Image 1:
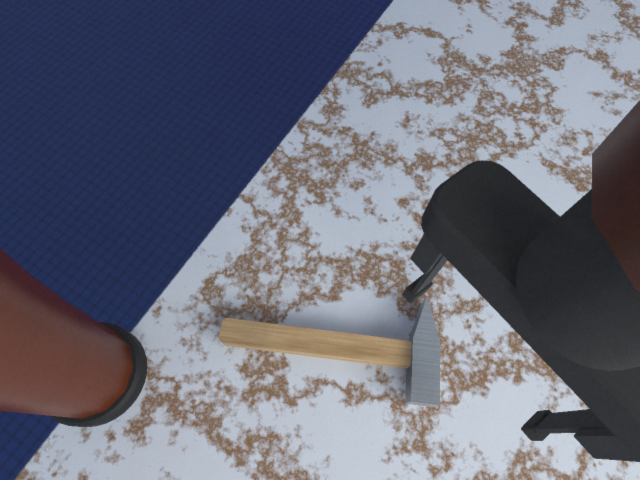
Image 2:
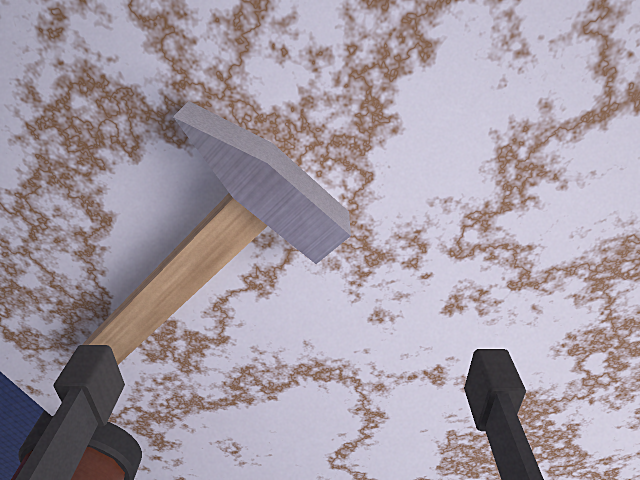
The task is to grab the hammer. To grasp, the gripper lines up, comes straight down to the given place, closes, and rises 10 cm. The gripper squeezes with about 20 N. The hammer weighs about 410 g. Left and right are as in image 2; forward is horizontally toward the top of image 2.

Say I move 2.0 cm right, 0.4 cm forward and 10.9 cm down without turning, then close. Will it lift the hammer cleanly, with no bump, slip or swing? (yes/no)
no

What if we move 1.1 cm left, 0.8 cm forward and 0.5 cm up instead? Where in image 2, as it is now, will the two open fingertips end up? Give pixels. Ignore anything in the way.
(63, 361) and (436, 365)

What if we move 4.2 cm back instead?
(149, 448) and (445, 452)
